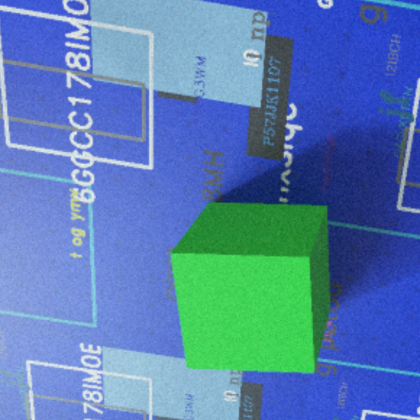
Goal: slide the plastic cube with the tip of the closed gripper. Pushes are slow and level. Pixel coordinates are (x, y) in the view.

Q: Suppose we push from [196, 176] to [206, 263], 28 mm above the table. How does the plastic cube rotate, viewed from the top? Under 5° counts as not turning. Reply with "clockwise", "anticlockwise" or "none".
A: anticlockwise

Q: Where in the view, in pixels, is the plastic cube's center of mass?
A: [259, 284]
